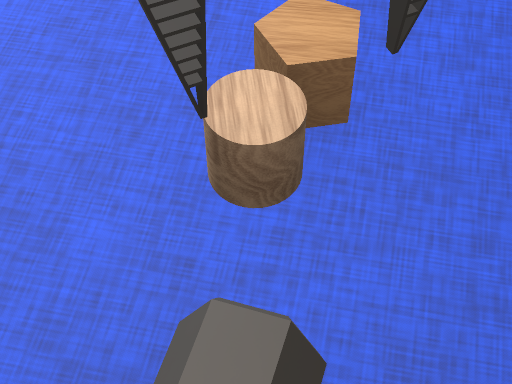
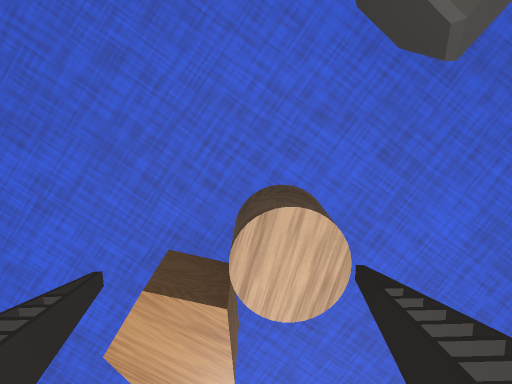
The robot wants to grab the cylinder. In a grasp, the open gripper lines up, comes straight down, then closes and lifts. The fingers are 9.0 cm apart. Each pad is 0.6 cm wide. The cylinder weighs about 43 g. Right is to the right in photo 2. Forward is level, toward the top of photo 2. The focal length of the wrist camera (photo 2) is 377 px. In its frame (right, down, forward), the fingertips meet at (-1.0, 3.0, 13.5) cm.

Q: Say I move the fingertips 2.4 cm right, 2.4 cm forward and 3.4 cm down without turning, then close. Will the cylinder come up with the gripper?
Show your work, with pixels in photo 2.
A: Open fingertips: (185, 193) and (392, 188)
Their height above the table: 1.6 cm
Way in: clear.
The fingers overlap it by 2.9 cm from their tips.
They meet a corner or a slope.
That's too steep for friction to hold.
Answer: No

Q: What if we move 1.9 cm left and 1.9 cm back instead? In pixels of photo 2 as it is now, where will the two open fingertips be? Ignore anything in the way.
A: (55, 326) and (301, 320)

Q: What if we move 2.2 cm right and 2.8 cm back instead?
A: (167, 349) and (409, 343)

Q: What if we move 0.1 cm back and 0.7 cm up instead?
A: (95, 288) and (360, 281)

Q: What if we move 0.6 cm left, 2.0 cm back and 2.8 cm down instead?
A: (118, 294) and (323, 289)

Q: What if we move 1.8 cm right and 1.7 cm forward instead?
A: (152, 233) and (410, 227)

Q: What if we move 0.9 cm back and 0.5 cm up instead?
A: (99, 307) and (357, 301)
